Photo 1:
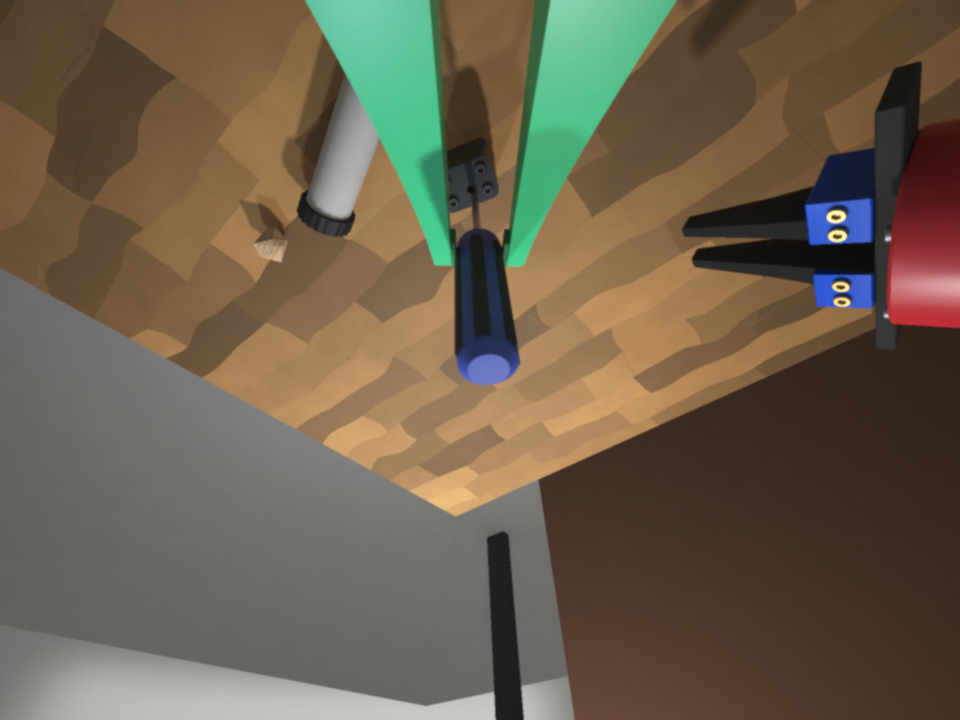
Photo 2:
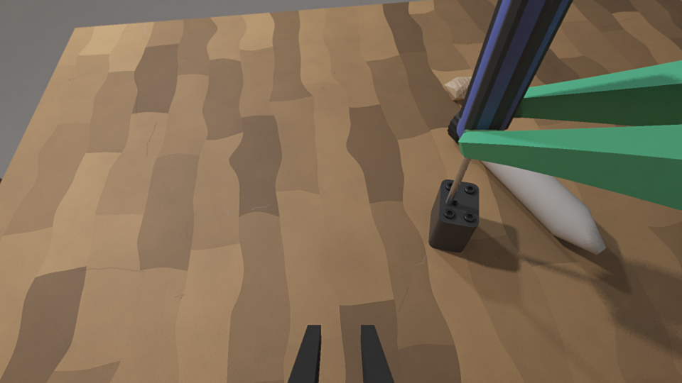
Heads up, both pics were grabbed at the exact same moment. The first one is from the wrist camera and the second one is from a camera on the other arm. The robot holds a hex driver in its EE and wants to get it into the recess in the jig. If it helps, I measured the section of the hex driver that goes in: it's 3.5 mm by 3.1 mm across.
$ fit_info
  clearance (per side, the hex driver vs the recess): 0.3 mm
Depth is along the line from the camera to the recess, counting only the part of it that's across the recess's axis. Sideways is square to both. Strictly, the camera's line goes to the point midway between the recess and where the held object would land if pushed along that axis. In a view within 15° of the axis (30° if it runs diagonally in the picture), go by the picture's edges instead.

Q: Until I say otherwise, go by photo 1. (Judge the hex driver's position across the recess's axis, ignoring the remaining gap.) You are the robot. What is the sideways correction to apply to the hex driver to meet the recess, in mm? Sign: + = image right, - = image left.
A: -1.8 mm

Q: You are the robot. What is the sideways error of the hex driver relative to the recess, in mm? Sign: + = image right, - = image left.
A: +1.8 mm

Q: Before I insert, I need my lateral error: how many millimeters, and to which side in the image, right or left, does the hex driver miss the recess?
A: 1.8 mm, right

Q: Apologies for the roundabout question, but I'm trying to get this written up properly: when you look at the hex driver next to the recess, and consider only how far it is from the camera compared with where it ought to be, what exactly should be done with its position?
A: Move it closer to the camera
